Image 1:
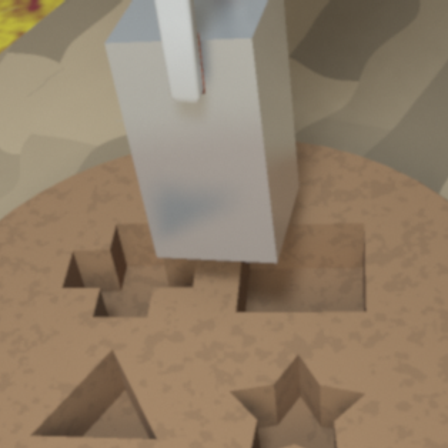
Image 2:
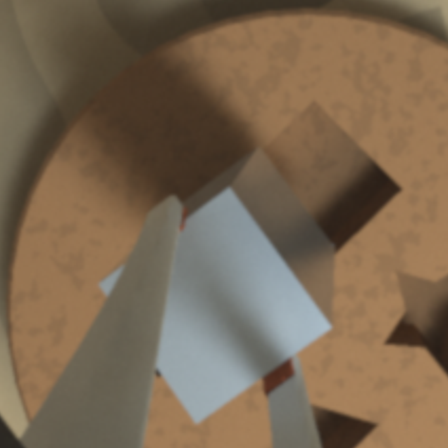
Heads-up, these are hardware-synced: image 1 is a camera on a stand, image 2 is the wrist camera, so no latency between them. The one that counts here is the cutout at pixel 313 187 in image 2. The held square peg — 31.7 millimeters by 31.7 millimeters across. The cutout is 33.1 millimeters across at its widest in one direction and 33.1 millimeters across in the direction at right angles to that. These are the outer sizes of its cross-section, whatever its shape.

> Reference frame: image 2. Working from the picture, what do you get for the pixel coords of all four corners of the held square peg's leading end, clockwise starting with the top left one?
(161, 218), (259, 145), (335, 248), (234, 320)
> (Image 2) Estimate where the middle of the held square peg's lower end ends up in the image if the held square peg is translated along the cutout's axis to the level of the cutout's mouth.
(248, 221)
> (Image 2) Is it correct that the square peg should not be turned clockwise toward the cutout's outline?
Yes
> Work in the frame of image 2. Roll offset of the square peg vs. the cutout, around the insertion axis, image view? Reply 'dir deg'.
cw 8
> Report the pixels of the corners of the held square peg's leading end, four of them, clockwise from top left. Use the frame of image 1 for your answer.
(188, 184), (298, 186), (277, 263), (156, 257)
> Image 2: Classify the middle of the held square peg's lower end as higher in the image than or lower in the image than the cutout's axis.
Lower
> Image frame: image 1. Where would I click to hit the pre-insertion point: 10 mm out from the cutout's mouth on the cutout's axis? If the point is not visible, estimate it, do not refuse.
(301, 238)
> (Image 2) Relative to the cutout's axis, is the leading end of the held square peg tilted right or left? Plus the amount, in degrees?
Right, 4°
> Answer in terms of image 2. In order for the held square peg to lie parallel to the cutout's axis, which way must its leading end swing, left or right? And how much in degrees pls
Left, 4°
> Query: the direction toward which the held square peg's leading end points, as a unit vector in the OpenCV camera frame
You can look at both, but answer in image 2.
[0.13, 0.04, 0.99]
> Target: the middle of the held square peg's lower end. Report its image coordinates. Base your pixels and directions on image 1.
(229, 221)
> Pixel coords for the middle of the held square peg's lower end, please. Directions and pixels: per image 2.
(247, 233)
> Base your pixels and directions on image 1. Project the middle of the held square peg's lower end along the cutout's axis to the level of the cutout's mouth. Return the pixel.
(233, 252)
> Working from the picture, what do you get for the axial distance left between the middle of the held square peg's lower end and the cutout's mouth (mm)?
12 mm
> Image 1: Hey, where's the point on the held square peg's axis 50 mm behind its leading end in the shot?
(201, 44)
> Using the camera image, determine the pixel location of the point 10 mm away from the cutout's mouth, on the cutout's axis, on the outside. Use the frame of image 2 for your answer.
(315, 195)
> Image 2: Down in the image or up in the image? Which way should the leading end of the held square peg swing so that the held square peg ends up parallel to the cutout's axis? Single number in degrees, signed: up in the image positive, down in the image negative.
1
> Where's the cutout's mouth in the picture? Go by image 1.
(302, 266)
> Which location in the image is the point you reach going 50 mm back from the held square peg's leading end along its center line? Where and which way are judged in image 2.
(219, 291)
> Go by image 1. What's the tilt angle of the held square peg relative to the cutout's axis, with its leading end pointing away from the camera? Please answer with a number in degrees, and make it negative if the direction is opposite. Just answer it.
-4
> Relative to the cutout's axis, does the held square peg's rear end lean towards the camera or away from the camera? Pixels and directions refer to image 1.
Away
